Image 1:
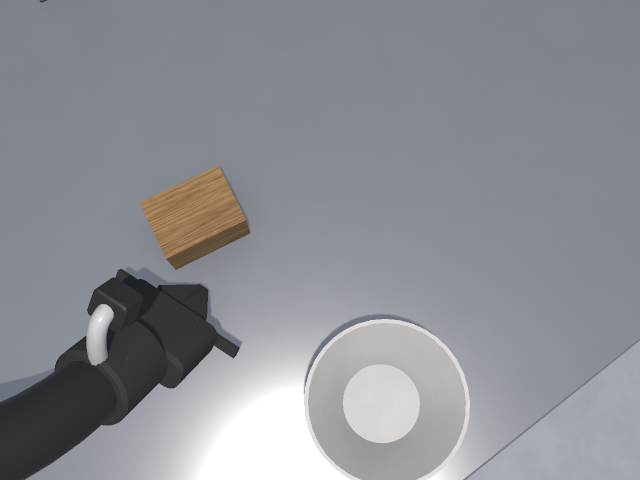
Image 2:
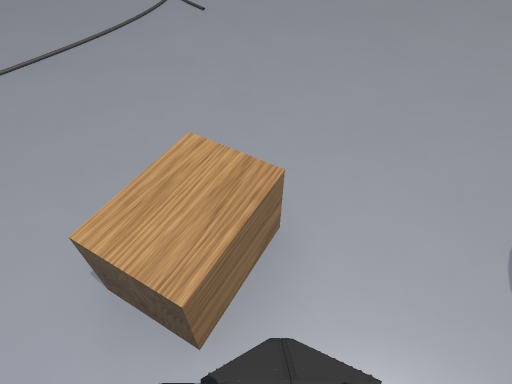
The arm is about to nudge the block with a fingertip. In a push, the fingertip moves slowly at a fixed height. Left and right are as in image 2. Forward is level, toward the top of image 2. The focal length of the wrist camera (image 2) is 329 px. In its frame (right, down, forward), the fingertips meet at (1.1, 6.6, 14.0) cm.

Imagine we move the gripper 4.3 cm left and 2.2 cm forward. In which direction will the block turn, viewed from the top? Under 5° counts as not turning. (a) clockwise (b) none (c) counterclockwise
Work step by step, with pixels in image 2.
The push goes from (280, 346) to (187, 296).
In image 2, it goes mostly left.
The center of mass is at (193, 231). Projected to the push's height, it's at (196, 241).
The push's line passes below the center of mass.
Pushing left, below the center of mass, turns it clockwise.
Answer: a
